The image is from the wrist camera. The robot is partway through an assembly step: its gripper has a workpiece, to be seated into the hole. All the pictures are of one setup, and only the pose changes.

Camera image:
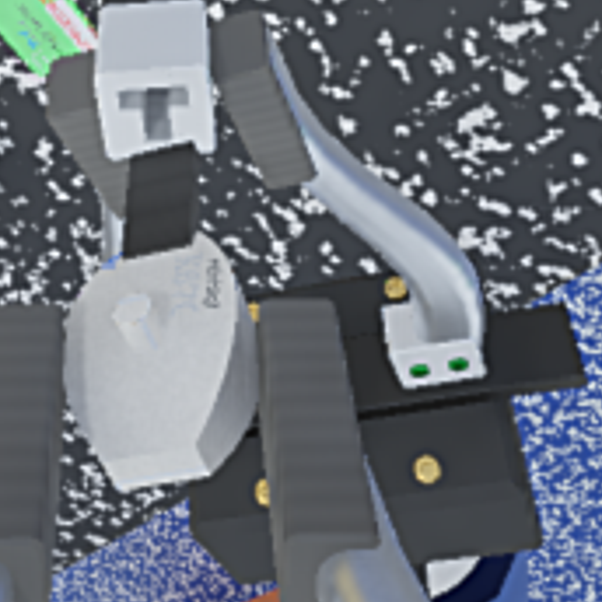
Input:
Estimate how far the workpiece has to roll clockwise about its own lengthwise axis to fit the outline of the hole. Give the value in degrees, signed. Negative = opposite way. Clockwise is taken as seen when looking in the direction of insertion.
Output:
13.6
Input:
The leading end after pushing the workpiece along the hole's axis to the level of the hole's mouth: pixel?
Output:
(172, 130)

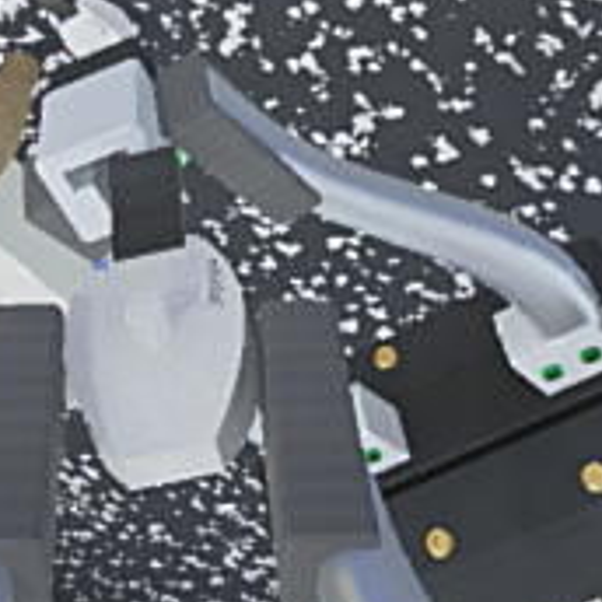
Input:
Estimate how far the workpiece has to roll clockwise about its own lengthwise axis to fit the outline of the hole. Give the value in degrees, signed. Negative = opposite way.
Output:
-12.1
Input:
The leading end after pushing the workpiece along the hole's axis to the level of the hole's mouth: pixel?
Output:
(148, 172)
